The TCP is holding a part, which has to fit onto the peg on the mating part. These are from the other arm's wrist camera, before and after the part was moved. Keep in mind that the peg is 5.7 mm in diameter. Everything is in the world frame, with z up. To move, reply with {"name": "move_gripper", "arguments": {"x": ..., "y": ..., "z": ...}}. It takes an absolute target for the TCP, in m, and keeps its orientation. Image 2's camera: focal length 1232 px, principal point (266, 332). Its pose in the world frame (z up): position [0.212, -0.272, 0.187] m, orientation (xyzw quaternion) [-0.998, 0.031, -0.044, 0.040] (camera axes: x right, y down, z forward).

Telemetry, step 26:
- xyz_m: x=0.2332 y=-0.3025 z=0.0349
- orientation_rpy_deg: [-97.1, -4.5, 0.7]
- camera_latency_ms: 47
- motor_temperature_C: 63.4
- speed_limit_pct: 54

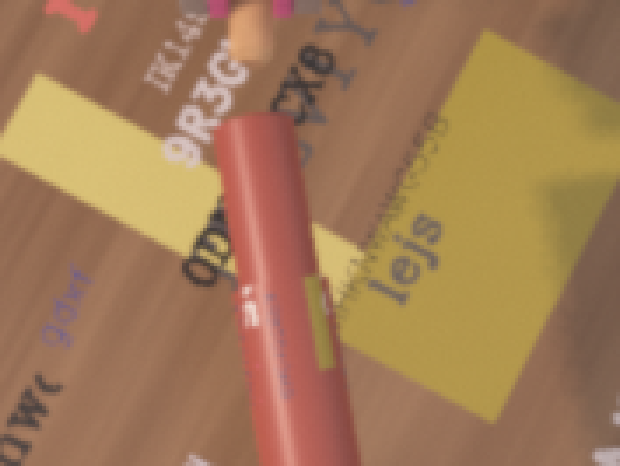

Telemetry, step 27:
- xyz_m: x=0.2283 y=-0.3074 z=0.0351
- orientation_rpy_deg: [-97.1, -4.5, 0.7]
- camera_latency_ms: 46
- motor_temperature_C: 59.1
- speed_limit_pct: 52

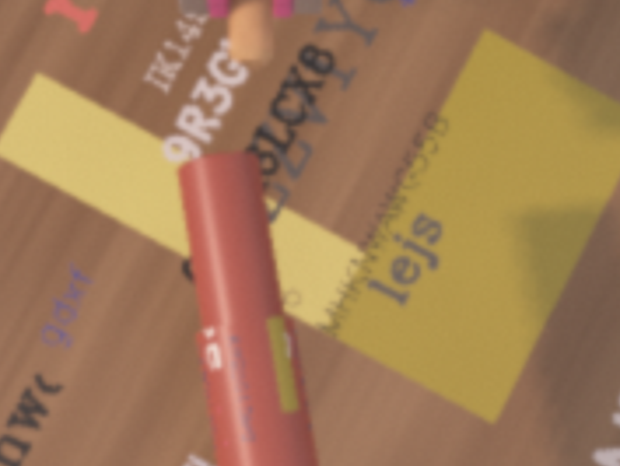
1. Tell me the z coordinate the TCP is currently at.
0.0351 m
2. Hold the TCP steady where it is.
{"name": "move_gripper", "arguments": {"x": 0.2283, "y": -0.3074, "z": 0.0351}}
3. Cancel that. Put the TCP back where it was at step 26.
{"name": "move_gripper", "arguments": {"x": 0.2332, "y": -0.3025, "z": 0.0349}}
